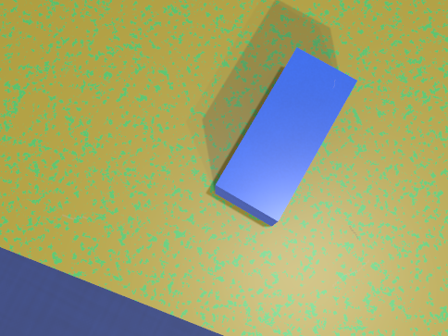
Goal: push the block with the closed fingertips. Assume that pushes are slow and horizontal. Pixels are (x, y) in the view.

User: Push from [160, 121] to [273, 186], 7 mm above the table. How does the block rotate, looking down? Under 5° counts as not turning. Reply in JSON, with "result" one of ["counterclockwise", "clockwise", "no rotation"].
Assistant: {"result": "counterclockwise"}
